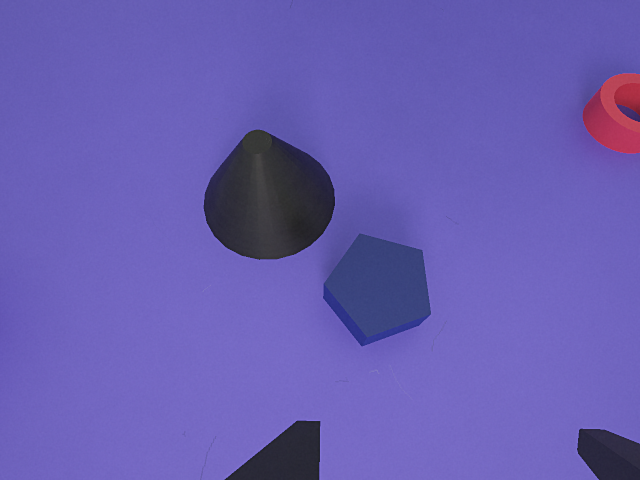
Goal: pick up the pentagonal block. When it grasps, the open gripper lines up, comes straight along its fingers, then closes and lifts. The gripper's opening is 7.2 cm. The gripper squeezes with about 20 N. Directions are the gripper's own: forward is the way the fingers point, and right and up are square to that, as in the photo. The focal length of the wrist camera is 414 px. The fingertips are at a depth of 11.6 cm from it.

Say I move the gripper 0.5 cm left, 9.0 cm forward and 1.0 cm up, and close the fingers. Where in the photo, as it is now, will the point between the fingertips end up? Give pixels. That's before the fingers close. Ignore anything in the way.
(385, 310)

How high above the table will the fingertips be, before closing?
1.8 cm

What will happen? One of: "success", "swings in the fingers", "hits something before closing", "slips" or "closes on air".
success

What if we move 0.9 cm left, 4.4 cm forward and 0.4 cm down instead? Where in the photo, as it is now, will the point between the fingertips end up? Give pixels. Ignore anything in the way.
(390, 379)

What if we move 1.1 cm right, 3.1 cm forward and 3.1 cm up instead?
(459, 299)

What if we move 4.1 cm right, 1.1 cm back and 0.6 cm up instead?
(627, 445)

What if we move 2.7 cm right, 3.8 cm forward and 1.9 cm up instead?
(495, 330)
